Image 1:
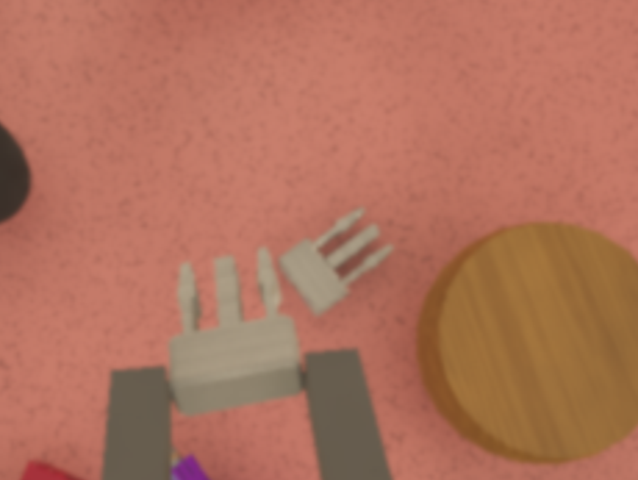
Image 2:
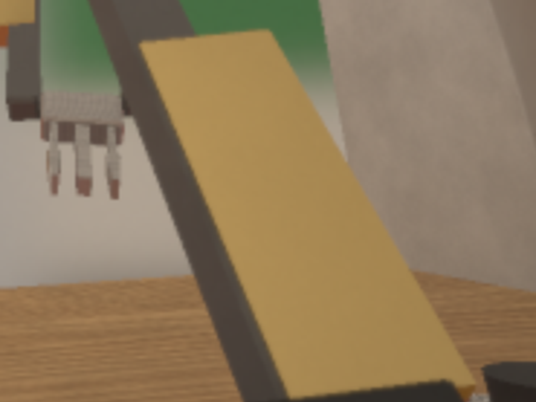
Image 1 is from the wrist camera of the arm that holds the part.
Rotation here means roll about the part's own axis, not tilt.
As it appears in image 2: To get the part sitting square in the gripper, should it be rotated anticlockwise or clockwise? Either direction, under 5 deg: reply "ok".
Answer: anticlockwise
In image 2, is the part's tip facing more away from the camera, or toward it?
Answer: toward
